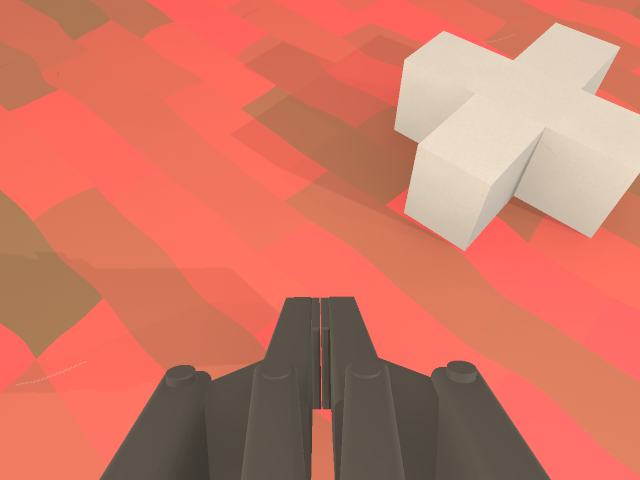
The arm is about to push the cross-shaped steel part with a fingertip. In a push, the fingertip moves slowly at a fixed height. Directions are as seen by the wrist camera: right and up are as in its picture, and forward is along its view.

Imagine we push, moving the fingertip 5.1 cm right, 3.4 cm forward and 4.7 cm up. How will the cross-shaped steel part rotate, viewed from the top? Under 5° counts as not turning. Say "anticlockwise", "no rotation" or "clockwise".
no rotation
